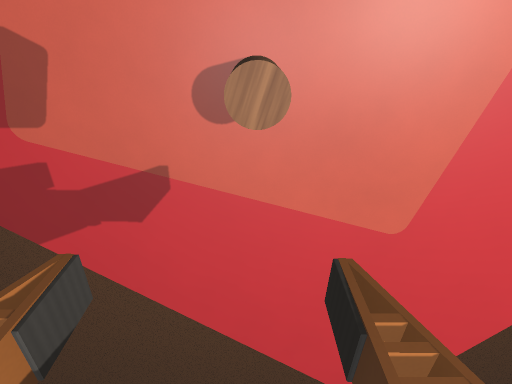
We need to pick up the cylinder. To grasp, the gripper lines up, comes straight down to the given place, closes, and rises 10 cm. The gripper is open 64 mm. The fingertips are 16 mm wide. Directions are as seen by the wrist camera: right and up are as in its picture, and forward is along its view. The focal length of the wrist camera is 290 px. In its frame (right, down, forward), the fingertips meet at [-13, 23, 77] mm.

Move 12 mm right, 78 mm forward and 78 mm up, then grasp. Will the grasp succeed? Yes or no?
Yes

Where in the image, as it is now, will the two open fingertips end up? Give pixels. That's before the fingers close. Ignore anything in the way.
[194, 88] and [314, 91]

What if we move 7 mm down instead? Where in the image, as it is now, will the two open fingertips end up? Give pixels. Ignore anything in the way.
[86, 304] and [328, 307]

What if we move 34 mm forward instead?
[139, 250] and [306, 253]
